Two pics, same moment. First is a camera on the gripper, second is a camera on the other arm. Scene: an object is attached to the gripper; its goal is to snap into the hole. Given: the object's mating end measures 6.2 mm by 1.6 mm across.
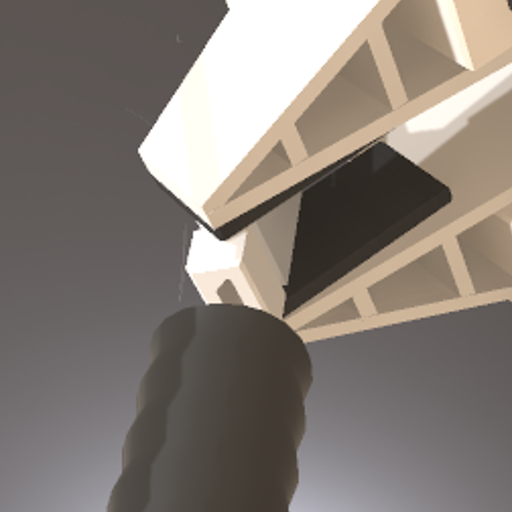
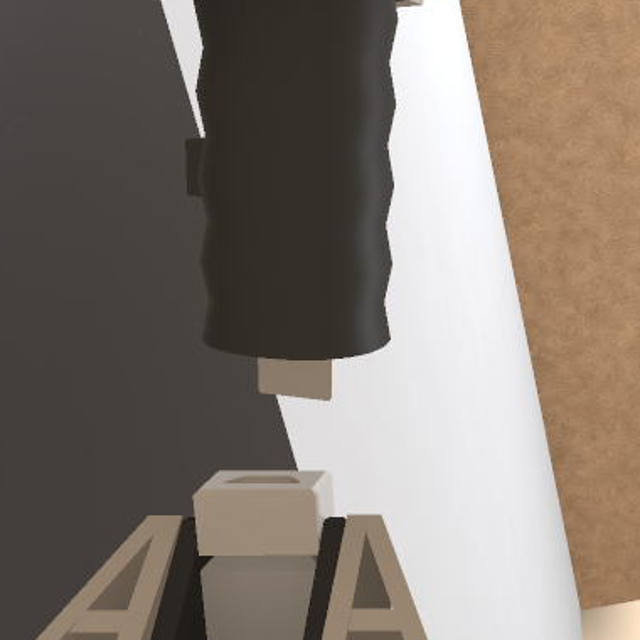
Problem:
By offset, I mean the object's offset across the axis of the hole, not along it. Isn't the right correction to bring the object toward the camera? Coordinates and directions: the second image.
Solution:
No
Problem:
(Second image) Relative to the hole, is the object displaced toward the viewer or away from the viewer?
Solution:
Toward the viewer
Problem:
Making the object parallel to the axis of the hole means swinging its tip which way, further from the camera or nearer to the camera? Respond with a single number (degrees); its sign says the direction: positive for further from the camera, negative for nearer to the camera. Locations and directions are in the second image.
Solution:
-3
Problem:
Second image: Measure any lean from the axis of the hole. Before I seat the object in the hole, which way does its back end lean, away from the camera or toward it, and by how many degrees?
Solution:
Toward the camera, by 3 degrees.
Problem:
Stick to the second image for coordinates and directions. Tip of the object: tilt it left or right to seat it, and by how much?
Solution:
Right by 4°
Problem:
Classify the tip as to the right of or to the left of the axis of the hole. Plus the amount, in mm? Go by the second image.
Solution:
3.3 mm right
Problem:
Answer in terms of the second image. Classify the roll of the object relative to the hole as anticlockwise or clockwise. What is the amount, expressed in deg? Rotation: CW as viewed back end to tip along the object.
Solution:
8° clockwise
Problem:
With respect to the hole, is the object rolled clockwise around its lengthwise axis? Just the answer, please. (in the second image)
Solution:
Yes
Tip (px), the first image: (239, 329)
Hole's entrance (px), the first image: (233, 304)
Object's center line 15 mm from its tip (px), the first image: (215, 446)
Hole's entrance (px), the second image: (263, 479)
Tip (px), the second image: (298, 394)
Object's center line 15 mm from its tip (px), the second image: (298, 209)
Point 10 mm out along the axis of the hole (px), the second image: (254, 367)
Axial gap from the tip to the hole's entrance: 8.5 mm
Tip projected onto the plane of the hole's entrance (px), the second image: (305, 493)
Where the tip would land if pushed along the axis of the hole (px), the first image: (251, 265)
